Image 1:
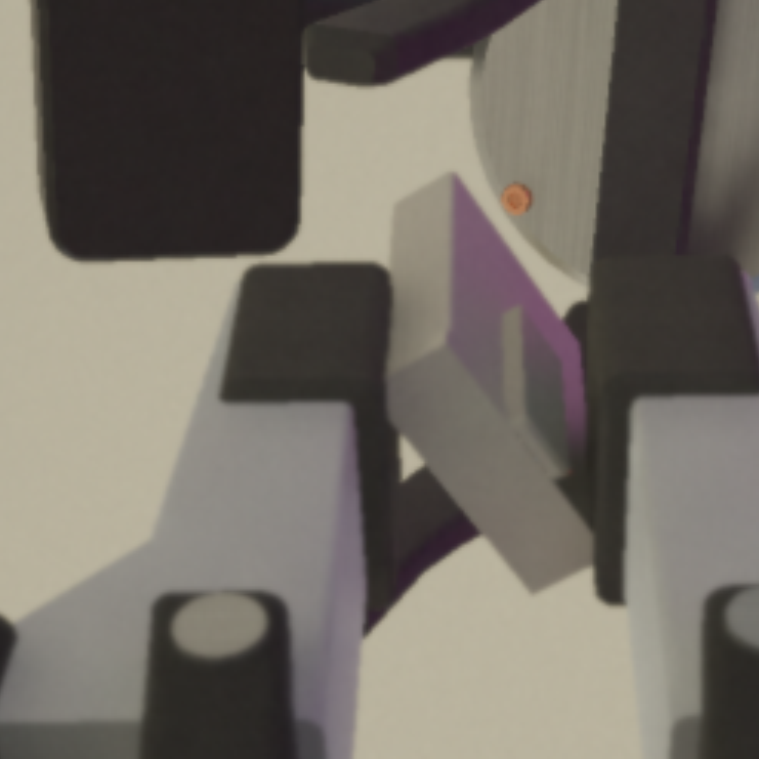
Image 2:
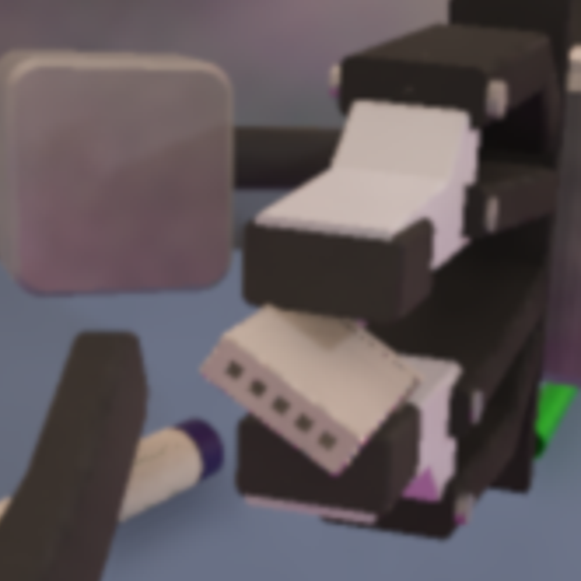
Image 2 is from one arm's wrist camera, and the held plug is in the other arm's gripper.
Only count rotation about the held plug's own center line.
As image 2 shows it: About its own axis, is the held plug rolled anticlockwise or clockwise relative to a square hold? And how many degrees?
32° clockwise
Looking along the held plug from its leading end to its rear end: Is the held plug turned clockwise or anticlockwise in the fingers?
clockwise
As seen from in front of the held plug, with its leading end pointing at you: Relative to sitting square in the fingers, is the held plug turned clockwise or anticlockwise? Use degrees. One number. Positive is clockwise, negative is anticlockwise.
32
